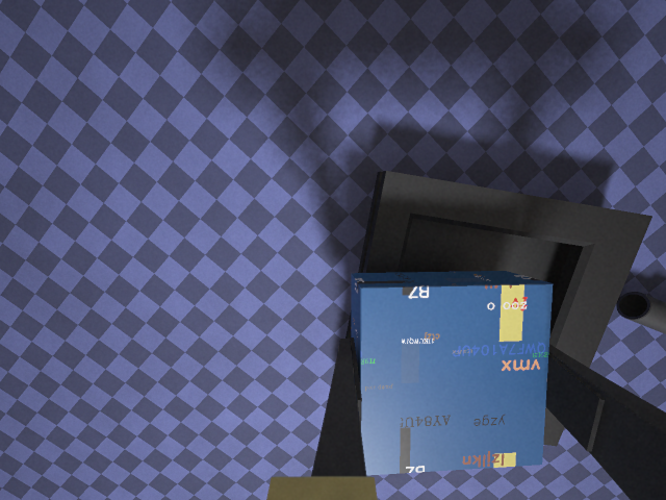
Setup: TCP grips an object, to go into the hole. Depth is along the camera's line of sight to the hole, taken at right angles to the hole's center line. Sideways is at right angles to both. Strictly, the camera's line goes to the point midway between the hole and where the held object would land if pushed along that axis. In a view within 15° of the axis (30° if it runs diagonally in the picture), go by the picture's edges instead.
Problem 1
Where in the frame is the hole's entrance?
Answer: [477, 315]
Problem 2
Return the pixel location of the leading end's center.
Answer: [427, 348]
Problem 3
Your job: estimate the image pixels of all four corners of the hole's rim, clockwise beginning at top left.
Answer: [414, 219], [588, 247], [531, 397], [378, 375]
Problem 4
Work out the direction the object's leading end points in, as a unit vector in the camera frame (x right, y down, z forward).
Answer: [-0.06, -0.08, 0.99]
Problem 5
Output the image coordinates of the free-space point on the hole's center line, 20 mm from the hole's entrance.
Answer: [508, 344]
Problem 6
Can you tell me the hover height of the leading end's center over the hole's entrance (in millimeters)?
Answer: 6.4
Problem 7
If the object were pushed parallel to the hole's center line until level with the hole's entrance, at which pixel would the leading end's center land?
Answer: [422, 338]
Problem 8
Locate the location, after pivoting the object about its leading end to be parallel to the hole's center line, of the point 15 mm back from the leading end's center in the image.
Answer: [442, 374]
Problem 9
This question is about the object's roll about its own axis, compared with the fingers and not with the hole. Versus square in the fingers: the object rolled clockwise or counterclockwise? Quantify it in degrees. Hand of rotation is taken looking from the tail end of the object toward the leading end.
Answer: 0 degrees
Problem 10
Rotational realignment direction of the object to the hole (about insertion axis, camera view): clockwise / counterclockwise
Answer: clockwise
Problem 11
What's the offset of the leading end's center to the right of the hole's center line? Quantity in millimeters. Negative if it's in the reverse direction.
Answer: -23.0
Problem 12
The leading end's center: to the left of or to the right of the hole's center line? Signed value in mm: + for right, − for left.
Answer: -23.0
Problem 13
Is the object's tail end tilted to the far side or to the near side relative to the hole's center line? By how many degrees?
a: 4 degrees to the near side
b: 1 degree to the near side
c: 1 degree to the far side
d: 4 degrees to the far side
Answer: a
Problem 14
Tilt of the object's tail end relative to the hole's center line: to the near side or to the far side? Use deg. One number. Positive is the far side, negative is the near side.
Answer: -4
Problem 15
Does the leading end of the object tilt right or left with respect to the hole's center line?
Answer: left
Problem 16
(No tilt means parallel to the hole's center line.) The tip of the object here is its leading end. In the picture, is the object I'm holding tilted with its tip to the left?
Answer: Yes
